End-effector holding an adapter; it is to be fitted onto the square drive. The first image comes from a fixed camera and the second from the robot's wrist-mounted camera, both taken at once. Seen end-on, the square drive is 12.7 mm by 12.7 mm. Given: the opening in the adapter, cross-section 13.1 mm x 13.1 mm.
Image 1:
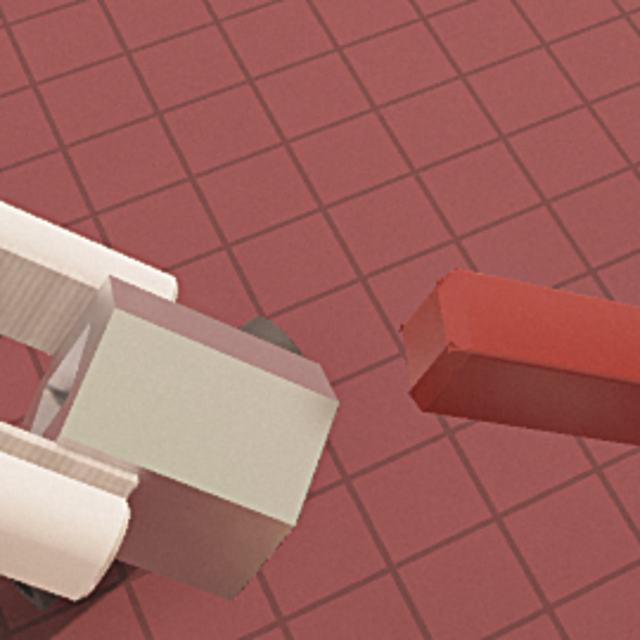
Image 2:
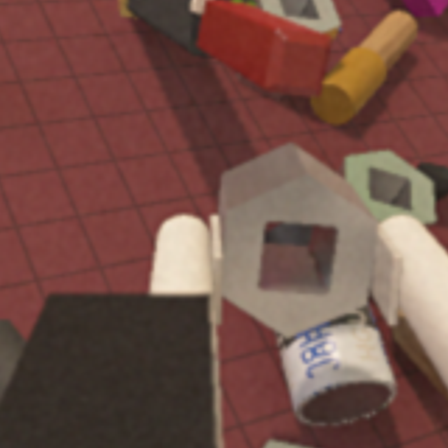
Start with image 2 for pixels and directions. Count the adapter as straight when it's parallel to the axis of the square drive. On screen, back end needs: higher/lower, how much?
Lower, 5°

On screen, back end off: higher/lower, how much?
Higher, 5°

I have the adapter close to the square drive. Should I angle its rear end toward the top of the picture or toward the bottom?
Bottom

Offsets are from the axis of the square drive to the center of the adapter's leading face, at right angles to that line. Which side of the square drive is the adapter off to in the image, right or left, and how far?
Left, 4 mm

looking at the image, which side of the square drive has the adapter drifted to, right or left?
left

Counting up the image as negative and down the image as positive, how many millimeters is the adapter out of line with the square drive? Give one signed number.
+30 mm

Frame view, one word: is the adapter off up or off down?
down

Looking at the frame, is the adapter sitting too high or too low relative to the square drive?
Too low

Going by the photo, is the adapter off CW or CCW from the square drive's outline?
It's off 4° CCW.

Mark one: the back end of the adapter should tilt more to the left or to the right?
right
